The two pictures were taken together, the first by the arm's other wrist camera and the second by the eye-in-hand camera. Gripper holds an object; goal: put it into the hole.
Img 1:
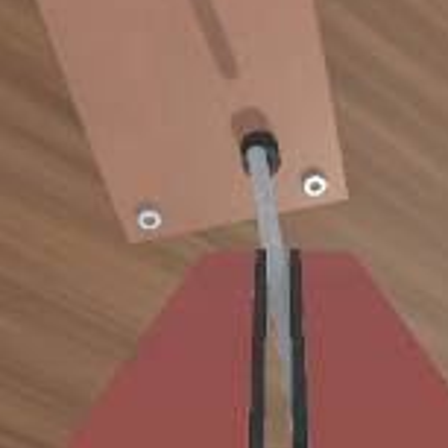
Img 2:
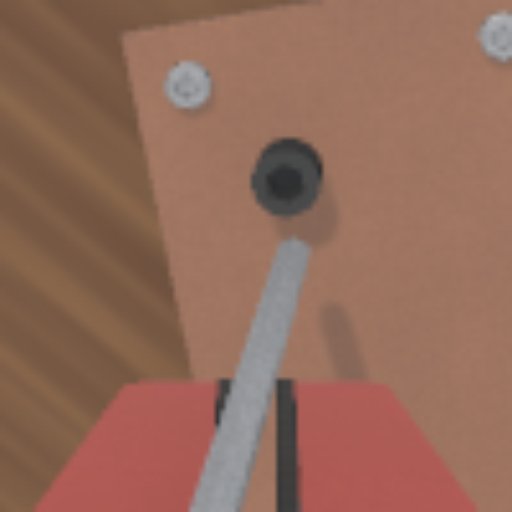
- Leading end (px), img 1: x=256, y=153
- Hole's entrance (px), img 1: x=261, y=163
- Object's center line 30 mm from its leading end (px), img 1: x=279, y=292
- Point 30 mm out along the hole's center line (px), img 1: x=280, y=297
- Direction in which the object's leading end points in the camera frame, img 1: [-0.12, -0.63, 0.77]
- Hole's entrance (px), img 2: x=285, y=183
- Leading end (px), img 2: x=293, y=252
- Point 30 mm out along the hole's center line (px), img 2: x=251, y=297
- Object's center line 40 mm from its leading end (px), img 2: x=234, y=451
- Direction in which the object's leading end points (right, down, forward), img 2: [0.12, -0.35, 0.93]
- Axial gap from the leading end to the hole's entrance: 4.2 mm
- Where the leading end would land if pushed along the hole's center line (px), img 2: x=297, y=238
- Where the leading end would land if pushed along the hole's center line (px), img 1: x=254, y=137

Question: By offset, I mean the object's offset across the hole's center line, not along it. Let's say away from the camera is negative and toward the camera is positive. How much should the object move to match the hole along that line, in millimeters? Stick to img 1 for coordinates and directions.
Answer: -5.2 mm

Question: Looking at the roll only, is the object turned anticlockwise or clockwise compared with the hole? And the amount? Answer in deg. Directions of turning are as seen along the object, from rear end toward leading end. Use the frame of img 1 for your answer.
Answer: Can't tell exactly from this view: somewhere between 43° clockwise and 6° clockwise. A closer look or another angle would help.

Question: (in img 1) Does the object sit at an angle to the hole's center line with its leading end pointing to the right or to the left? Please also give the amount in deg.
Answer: Left, 1°

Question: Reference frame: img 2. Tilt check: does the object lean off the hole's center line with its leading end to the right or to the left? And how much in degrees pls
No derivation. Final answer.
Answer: Right, 1°

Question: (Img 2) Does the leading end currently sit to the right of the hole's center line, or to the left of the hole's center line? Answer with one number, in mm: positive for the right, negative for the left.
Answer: 2.3

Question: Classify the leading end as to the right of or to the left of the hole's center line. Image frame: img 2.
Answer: Right
